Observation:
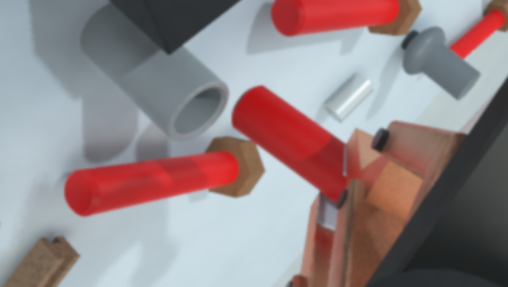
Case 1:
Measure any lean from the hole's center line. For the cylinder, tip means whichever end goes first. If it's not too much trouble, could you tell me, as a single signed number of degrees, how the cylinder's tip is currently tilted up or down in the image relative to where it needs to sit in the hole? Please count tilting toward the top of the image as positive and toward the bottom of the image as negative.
-6°

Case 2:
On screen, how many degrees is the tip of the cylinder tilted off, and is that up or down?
6°, down

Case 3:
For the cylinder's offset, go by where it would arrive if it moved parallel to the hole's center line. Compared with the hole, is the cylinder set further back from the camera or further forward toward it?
Further back

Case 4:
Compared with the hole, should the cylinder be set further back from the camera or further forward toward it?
Further forward

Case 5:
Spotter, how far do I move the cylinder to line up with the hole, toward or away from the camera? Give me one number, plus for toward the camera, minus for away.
+13.7 mm

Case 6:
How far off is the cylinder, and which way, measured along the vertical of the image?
10.0 mm toward the top

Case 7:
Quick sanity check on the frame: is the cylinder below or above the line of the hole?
Above
